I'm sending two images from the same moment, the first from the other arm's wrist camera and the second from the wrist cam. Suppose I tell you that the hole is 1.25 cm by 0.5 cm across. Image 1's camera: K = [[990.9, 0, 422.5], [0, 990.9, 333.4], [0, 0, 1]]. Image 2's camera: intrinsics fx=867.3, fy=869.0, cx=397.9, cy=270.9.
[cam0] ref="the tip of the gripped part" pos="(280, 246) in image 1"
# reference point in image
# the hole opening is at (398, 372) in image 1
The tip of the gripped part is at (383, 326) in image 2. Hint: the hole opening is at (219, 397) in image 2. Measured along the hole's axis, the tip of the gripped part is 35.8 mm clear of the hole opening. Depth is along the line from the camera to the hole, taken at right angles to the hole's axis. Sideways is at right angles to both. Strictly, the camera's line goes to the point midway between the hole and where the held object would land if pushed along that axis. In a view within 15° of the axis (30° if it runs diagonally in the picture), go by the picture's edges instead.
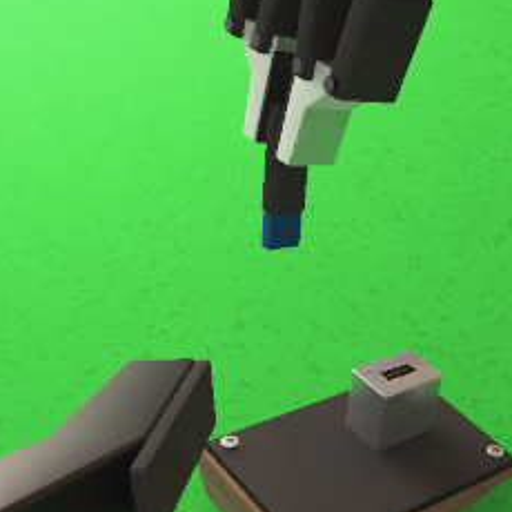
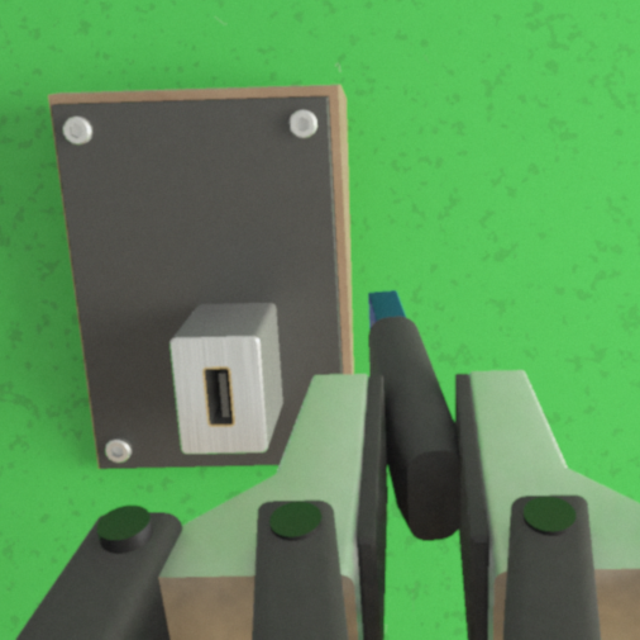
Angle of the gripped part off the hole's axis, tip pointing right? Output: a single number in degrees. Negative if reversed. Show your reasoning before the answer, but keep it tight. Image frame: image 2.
Tip at (383, 326)
30 mm back along its center line: (413, 424)
If it were straight, that would be at (376, 405)
The difference has a component of 41.6 px right
At about 8.04 px/mm, that's 41.6 / 8.04 = 5.2 mm
Its back end leans asin(5.2 / 30) = 10° that way, so its tip points left
Answer: -10
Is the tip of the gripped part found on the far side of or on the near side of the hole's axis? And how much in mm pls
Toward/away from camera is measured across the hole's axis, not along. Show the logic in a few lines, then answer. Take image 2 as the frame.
Image 2: tip at (383, 326), hole at (219, 397)
Image 1: tip at (280, 246), hole at (398, 372)
Let g be the gap along the axis, d the offset away from image 2's camera, and s the offset to the right in image 2
s ≈ 23.1 mm
In image 2 it looks -20.7 mm out along the axis: 0.45 g + 0.89 d - 0.13 s = -20.7
In image 1 it looks 33.0 mm out along the axis: 0.82 g + 0.22 d + 0.53 s = 33.0
Solving: g = 35.5 mm, d = -37.8 mm
Answer: Near side, 37.8 mm
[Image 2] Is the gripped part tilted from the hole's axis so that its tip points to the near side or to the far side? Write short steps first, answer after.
Tip at (383, 326)
30 mm back along its center line: (413, 424)
If it were straight, that would be at (376, 405)
The difference has a component of 6.8 px to the far side
At about 7.52 px/mm, that's 6.8 / 7.52 = 0.9 mm
Its back end leans asin(0.9 / 30) = 2° that way, so its tip points to the near side
Answer: Near side
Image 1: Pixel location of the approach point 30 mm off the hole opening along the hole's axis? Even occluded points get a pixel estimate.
(411, 295)
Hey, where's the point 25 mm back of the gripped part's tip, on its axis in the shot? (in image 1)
(286, 170)
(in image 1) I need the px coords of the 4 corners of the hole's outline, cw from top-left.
(379, 373), (407, 363), (417, 370), (388, 381)
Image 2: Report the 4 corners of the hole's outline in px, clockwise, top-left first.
(204, 368), (228, 368), (233, 424), (209, 425)
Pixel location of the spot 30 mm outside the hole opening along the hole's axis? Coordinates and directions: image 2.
(182, 467)
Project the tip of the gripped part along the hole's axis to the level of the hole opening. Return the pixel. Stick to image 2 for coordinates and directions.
(388, 266)
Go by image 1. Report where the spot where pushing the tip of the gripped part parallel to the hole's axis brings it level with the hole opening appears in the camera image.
(272, 338)
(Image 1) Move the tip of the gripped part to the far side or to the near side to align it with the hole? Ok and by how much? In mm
Near side, 10.0 mm
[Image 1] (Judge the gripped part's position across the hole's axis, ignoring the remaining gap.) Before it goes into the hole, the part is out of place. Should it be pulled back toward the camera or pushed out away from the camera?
Pulled back
